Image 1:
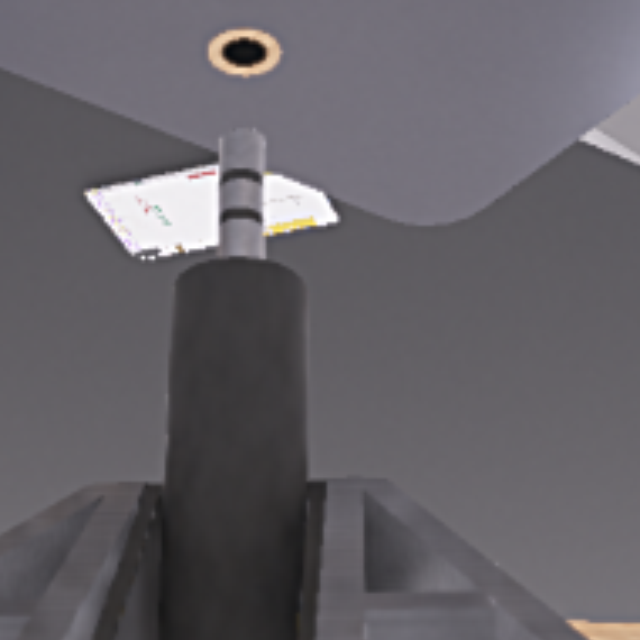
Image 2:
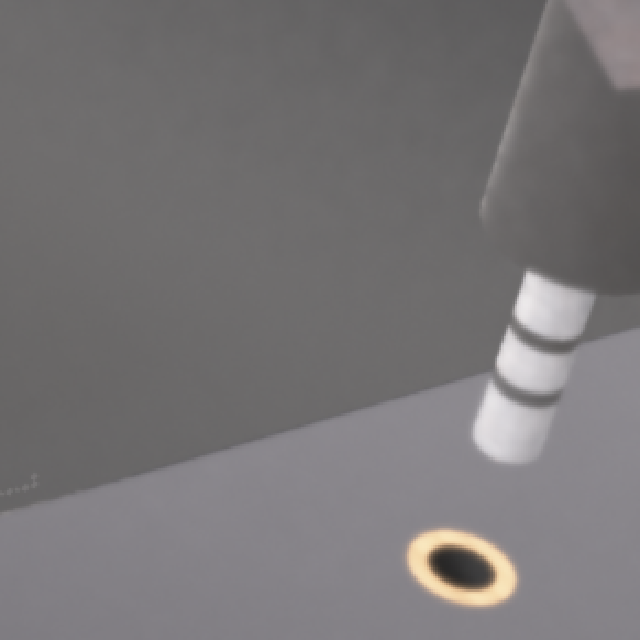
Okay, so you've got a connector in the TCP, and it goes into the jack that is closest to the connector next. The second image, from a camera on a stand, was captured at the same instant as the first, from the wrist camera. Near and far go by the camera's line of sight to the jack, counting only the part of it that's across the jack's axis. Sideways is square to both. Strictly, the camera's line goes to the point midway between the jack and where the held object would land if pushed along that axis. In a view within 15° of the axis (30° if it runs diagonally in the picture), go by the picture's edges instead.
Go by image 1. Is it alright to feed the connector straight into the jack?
Yes. It's lined up and straight, so guide it straight in.

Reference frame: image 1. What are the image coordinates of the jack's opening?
(244, 52)

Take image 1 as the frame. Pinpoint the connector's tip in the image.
(242, 136)

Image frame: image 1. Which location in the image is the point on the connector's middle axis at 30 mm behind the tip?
(236, 496)

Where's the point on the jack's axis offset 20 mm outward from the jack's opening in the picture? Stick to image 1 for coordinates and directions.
(241, 267)

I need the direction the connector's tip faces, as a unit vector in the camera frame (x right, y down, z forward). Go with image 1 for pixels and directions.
[0.00, -0.83, 0.56]

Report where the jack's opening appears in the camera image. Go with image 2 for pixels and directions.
(461, 568)

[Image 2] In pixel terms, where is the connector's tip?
(504, 448)

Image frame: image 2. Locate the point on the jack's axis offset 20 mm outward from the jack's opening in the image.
(563, 270)

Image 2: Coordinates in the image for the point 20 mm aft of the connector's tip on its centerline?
(611, 137)

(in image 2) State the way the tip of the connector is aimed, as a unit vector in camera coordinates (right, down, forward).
[-0.13, 0.82, 0.55]

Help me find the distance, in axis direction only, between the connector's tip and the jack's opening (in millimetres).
8 mm

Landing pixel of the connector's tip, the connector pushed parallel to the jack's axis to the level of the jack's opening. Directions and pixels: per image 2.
(463, 568)

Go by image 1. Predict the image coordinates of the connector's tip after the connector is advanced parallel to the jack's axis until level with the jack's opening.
(243, 51)
